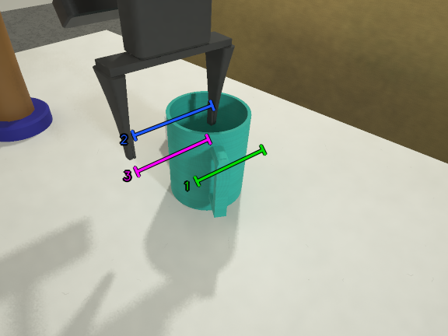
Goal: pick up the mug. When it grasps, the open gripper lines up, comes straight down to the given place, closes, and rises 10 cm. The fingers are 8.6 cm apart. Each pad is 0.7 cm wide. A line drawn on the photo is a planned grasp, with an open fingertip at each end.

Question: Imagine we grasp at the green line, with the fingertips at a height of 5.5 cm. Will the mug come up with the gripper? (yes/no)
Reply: yes
